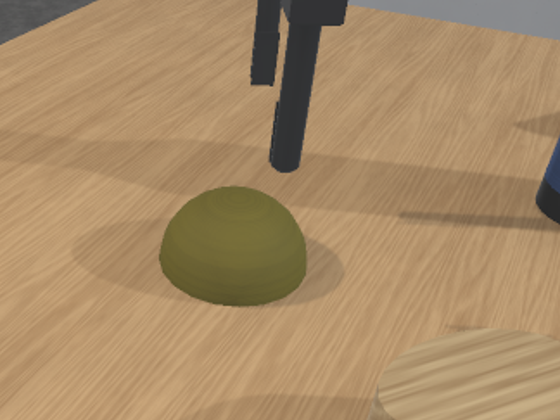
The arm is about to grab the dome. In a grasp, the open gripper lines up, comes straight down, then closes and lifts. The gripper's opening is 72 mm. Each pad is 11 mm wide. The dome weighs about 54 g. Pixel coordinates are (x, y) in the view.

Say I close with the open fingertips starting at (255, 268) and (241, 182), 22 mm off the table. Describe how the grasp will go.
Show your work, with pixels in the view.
Way in: clear.
The fingers overlap it by 13 mm from their tips.
They meet a corner or a slope.
That's too steep for friction to hold.
Answer: It slips out of the fingers as they lift.
